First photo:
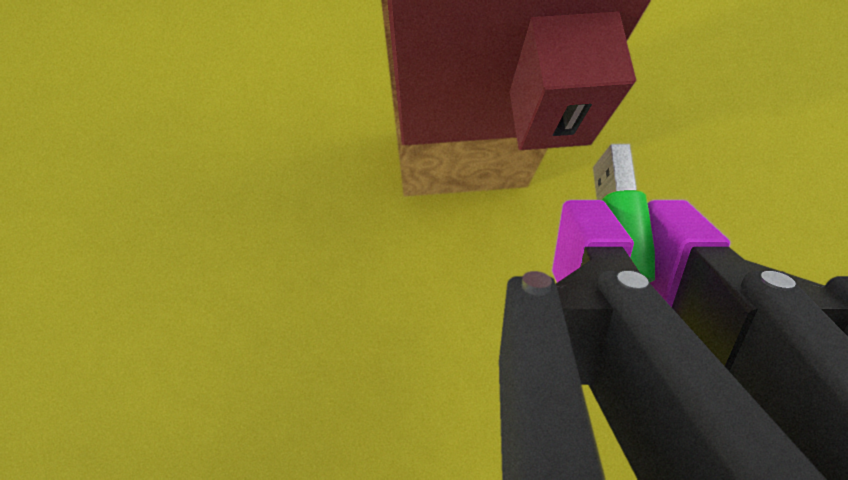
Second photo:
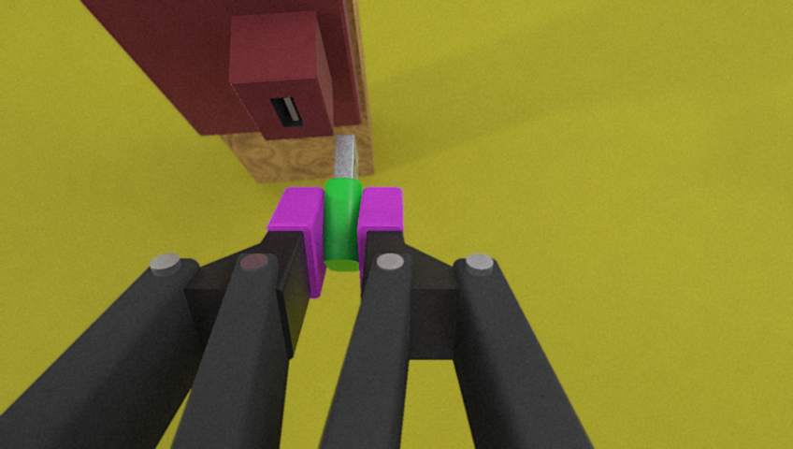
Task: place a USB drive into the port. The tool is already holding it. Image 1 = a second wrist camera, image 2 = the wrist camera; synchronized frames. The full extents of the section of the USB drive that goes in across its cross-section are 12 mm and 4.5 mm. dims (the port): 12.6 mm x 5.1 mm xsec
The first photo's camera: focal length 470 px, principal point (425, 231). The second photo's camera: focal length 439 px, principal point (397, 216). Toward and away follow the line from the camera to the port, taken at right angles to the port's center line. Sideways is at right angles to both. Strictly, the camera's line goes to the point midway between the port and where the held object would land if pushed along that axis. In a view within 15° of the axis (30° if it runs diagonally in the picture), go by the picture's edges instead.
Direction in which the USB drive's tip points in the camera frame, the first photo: [0.00, -0.95, 0.30]
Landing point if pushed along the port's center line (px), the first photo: (607, 143)
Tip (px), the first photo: (610, 155)
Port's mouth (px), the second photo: (287, 113)
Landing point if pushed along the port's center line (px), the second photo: (347, 134)
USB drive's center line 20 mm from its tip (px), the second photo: (344, 221)
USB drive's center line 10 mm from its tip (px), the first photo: (615, 194)
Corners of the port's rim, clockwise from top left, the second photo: (268, 98), (292, 96), (304, 126), (283, 127)
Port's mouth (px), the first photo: (571, 120)
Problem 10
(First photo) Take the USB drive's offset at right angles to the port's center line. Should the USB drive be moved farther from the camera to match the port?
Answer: No
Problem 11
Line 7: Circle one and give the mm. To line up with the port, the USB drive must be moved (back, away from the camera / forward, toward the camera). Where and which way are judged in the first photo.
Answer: Forward, toward the camera, 15.8 mm
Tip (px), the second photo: (347, 145)
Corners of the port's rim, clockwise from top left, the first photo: (567, 105), (592, 103), (574, 134), (551, 136)
